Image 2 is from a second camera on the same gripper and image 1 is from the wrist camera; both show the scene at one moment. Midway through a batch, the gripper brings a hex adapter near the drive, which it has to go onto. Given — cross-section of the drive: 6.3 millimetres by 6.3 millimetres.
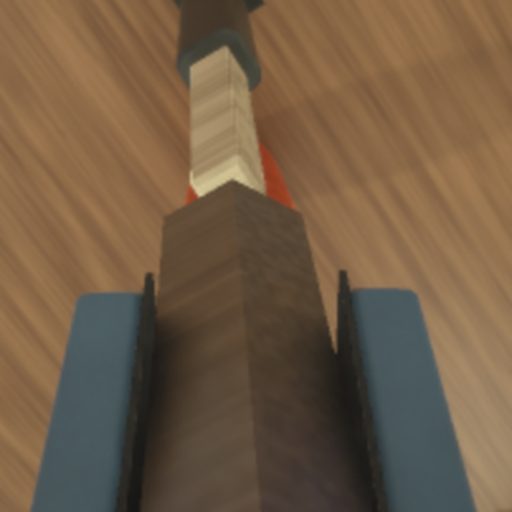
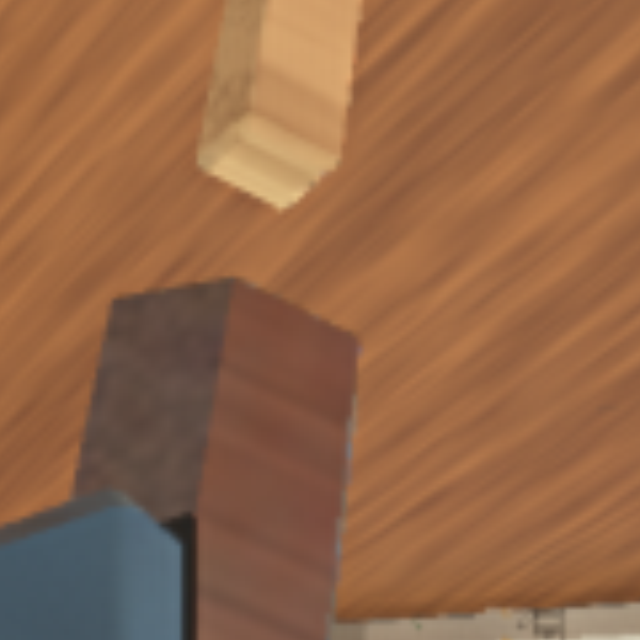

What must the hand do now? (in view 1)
It's lined up and straight, so slide it straight on.
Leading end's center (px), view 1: [233, 249]
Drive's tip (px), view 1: [229, 193]
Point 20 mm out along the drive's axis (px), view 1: [238, 311]
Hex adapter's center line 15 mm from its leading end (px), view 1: [241, 359]
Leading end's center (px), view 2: [235, 353]
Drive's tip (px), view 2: [265, 171]
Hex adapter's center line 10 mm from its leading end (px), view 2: [205, 545]
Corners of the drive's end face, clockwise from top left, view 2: [203, 171], [249, 129], [329, 170], [282, 211]
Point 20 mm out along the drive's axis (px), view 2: [208, 525]
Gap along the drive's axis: 10.9 mm
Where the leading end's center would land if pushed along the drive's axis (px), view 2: [264, 172]
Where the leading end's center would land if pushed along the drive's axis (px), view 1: [228, 192]
